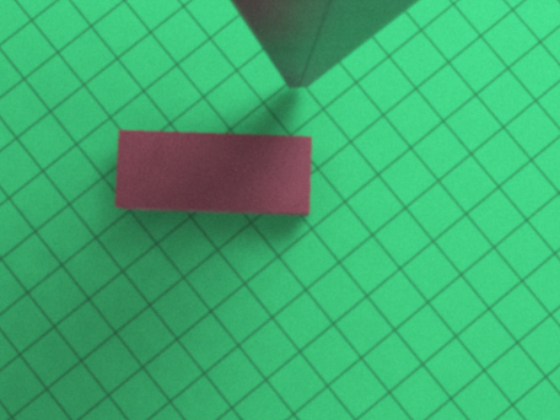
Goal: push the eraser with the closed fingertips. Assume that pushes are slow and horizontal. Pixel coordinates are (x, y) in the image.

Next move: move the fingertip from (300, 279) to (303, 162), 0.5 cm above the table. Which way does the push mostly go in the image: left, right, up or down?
up

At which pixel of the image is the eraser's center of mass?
(215, 174)

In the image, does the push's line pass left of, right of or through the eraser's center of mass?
Right of it

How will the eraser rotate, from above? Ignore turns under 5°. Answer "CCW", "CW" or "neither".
CCW
